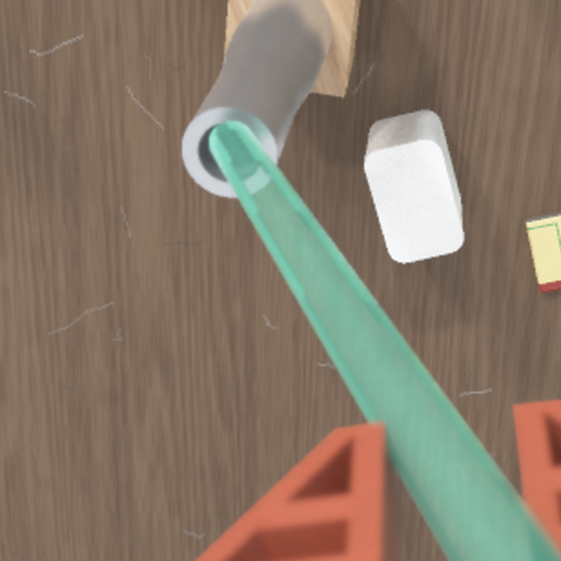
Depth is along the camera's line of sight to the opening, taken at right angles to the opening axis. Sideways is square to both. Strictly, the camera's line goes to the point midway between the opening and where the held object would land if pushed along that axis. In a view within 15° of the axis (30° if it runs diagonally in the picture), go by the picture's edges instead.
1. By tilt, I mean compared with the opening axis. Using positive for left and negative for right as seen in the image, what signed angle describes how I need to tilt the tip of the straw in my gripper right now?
-13.8°

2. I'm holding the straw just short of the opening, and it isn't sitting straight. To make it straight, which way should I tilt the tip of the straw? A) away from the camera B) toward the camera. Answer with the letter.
B

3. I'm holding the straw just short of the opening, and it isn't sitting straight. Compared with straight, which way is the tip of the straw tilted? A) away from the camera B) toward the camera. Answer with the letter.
A

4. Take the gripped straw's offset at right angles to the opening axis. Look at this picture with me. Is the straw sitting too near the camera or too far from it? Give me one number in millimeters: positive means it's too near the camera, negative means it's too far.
+3.1 mm
